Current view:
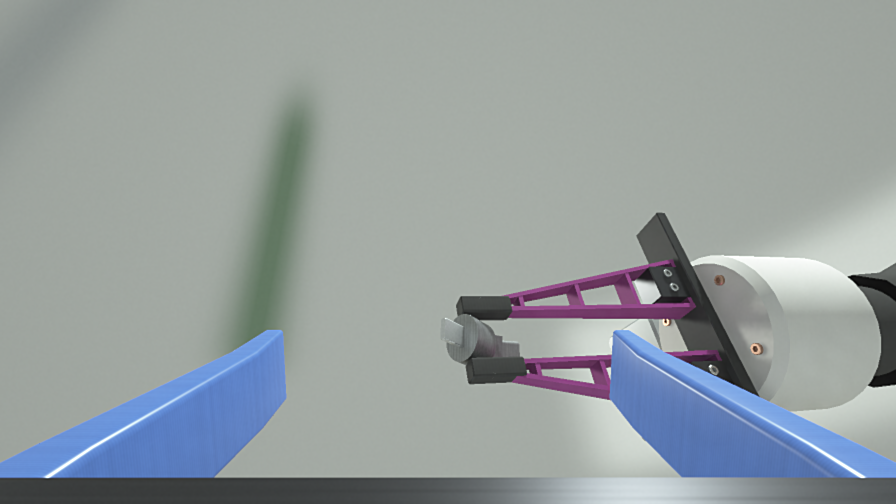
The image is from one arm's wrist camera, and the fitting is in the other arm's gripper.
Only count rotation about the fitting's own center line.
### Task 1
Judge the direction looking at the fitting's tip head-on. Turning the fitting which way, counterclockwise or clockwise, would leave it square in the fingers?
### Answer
Counterclockwise
